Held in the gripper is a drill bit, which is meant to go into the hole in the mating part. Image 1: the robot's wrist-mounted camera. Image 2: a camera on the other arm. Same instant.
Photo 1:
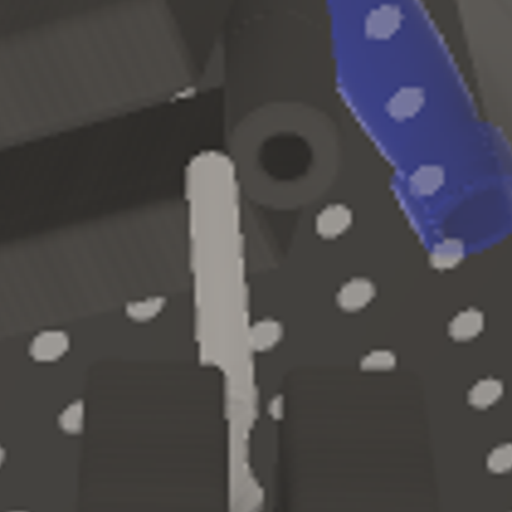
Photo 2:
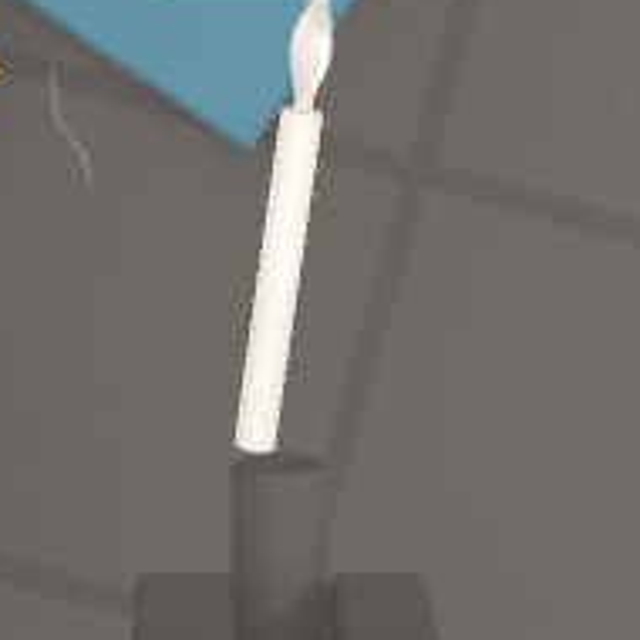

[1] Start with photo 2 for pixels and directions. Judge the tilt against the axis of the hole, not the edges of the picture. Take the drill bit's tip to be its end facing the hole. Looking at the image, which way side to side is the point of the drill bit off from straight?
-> Left
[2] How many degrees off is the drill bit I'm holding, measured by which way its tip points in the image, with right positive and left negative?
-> -8°
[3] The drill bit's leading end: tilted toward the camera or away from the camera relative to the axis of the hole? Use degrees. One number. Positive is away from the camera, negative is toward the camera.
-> 1
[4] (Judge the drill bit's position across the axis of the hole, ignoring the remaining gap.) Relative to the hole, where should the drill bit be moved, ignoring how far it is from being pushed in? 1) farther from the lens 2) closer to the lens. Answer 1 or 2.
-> 1
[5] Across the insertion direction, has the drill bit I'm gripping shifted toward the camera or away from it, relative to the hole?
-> It has shifted toward the camera.
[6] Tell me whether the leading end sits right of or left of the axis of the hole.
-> left
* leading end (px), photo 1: [210, 169]
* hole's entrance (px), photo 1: [285, 158]
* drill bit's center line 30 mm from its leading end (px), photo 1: [234, 464]
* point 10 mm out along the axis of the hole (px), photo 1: [290, 228]
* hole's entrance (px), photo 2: [280, 463]
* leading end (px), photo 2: [253, 448]
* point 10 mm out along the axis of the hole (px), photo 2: [281, 336]
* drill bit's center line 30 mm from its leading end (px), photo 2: [311, 46]
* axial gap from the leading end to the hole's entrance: 2.2 mm
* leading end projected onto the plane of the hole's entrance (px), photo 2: [253, 477]
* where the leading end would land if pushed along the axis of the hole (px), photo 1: [210, 154]
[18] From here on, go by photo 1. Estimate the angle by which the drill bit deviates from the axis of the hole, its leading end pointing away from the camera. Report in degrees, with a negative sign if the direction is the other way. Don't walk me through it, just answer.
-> -7
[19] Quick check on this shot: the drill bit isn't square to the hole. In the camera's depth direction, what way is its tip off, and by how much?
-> Toward the camera, 7°
